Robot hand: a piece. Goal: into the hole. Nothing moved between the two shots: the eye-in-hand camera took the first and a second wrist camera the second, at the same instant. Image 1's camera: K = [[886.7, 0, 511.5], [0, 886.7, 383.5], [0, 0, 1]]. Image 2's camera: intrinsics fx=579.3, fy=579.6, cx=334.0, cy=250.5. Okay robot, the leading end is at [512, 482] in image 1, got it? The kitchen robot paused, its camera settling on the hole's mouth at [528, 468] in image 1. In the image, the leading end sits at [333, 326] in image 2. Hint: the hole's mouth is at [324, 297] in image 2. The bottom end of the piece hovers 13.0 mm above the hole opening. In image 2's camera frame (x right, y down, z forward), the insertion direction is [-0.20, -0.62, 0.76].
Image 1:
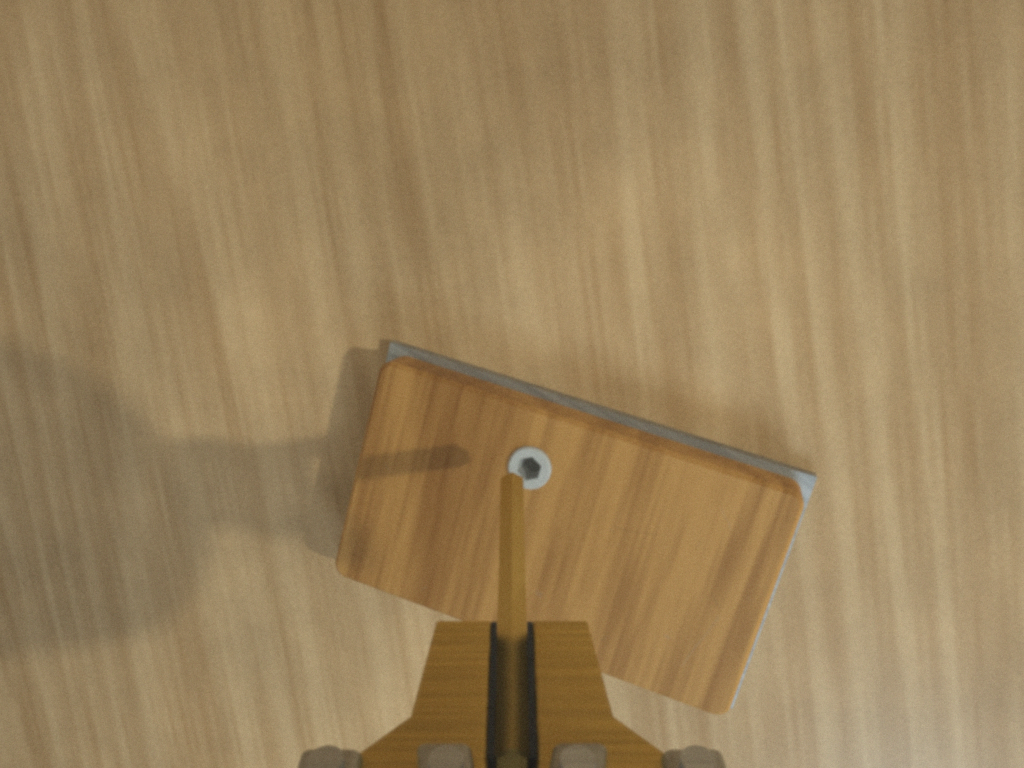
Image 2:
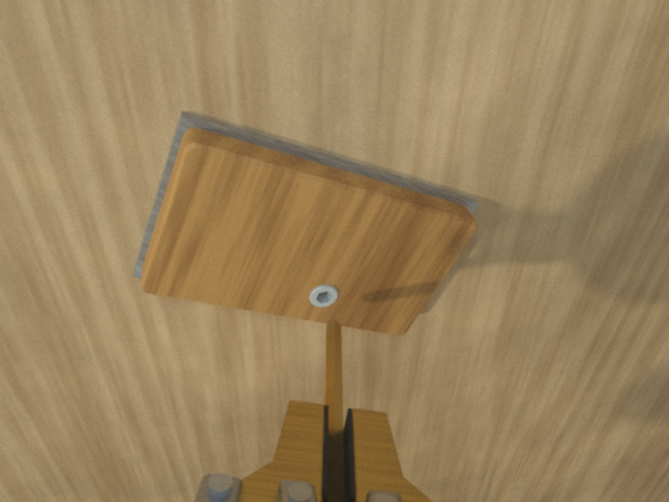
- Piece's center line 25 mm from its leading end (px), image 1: [512, 551]
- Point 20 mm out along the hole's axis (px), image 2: [336, 340]
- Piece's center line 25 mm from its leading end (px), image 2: [333, 372]
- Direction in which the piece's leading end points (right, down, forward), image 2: [0.00, -0.41, 0.91]
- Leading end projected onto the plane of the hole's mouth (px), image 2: [325, 298]
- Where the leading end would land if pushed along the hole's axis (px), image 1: [525, 465]
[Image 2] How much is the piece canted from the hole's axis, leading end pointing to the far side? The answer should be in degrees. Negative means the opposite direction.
17
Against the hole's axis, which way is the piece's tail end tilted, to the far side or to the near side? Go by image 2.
Near side
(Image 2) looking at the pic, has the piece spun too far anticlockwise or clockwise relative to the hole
anticlockwise
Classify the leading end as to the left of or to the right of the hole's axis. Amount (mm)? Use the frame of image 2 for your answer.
0.4 mm right
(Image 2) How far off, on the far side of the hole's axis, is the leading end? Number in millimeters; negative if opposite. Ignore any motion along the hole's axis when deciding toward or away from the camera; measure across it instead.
0.9
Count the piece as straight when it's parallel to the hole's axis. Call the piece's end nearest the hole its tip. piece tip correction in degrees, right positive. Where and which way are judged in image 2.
-8
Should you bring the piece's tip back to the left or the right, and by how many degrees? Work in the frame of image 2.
The left, 8°
